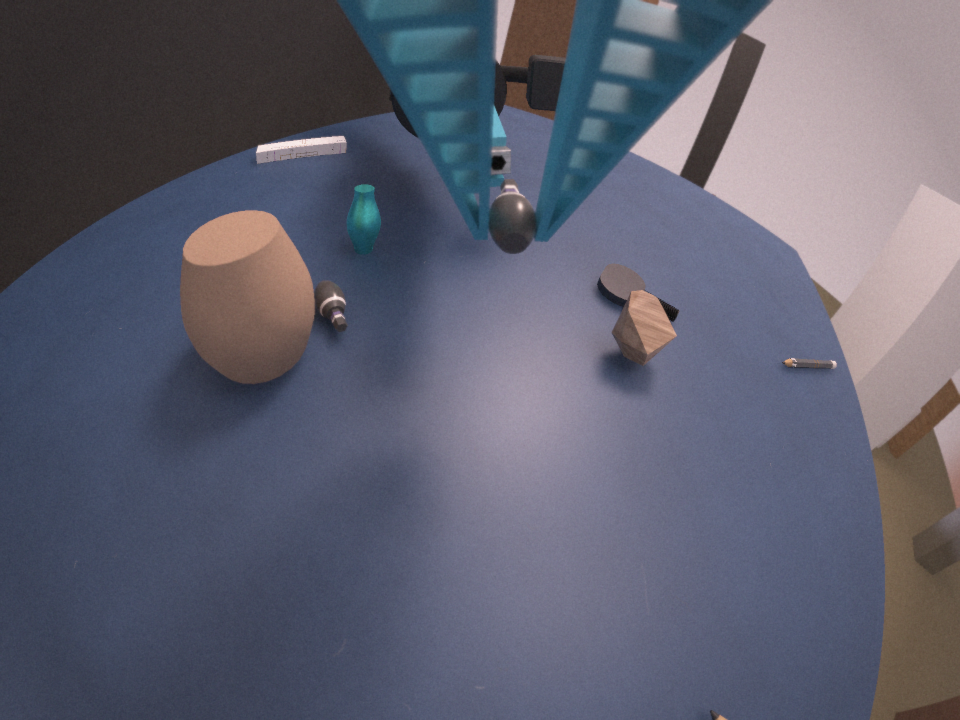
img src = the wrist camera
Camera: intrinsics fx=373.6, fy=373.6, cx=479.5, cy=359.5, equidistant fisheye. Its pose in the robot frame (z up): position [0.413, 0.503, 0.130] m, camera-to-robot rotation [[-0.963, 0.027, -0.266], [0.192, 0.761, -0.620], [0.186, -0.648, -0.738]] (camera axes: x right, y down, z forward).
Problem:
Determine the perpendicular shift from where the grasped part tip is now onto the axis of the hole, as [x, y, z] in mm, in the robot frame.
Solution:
[0.8, -0.5, 4.2]
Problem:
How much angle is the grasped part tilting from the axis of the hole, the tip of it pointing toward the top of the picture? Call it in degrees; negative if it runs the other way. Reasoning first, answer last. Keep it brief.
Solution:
Tip at x=509, y=184
30 mm back along its center line: x=513, y=238
If it were straight, that would be at x=537, y=213
The difference has a component of 26.9 px toward the bottom of the picture
At about 3.03 px/mm, that's 26.9 / 3.03 = 8.9 mm
Its rear end leans asin(8.9 / 30) = 17° that way, so its tip points toward the top of the picture
Answer: +17
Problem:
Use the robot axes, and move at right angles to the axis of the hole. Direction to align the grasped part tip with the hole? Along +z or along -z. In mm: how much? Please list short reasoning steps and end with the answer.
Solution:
Move right ≈ -0.1 mm, along [-0.99, -0.02, 0.16]
Move toward the bottom of the picture ≈ -4.3 mm, along [-0.16, 0.12, -0.98]
z: -0.1 × 0.16 + -4.3 × -0.98 = 4.2 mm
Answer: +z, 4.2 mm
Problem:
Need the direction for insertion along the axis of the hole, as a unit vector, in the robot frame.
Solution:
[0.00, -0.99, -0.12]
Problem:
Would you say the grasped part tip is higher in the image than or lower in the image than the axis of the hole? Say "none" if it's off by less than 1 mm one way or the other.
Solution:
lower
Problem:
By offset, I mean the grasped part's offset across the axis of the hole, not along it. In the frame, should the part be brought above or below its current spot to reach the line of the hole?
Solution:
Above
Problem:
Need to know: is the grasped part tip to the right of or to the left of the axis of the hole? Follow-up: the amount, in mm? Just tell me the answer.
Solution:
right, 0.1 mm
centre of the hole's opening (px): x=497, y=162
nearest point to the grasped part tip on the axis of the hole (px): x=509, y=173
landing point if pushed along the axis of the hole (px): x=497, y=173
